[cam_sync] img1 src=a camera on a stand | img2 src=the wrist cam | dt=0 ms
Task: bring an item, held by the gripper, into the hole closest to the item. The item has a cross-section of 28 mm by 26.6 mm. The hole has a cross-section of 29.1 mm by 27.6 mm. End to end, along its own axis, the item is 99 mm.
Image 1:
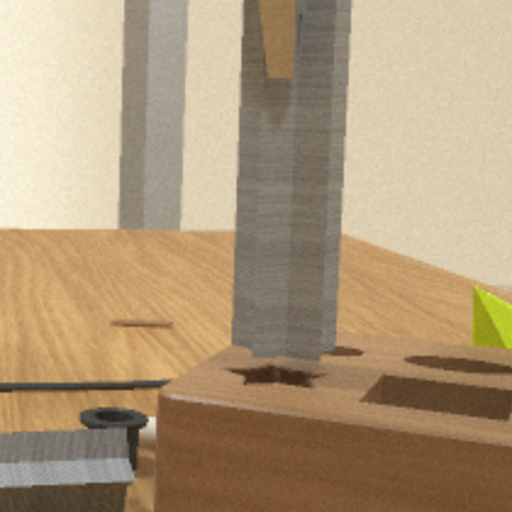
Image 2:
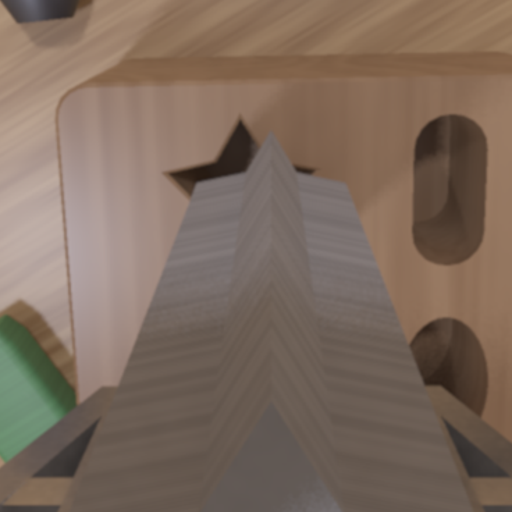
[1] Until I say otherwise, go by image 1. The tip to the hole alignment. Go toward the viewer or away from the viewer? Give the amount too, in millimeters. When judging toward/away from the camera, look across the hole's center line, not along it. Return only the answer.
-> toward, 5.3 mm
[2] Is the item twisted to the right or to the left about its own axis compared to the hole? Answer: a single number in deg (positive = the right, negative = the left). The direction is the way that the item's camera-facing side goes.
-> -1.0
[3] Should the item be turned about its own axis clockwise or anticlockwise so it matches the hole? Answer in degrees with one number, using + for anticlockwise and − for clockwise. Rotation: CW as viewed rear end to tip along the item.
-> +1.0
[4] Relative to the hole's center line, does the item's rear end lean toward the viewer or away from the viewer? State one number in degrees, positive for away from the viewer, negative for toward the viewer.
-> -1.0
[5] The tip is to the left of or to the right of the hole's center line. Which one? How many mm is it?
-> right, 1.9 mm
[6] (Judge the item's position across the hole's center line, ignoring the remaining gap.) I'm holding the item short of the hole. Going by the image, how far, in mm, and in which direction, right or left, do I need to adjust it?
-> 1.9 mm, left
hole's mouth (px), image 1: (275, 375)
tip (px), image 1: (283, 350)
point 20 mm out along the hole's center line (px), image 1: (278, 302)
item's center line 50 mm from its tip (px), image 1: (291, 168)
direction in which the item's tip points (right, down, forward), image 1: [0.00, 0.99, 0.14]
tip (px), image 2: (271, 206)
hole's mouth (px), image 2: (242, 195)
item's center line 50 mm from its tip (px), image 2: (271, 311)
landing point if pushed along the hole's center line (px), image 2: (270, 198)
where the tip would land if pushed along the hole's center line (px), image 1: (282, 371)
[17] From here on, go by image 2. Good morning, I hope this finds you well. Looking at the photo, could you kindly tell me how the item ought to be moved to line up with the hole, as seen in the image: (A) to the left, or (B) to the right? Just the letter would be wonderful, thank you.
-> A
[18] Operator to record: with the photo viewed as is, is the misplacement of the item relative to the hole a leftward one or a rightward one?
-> Rightward
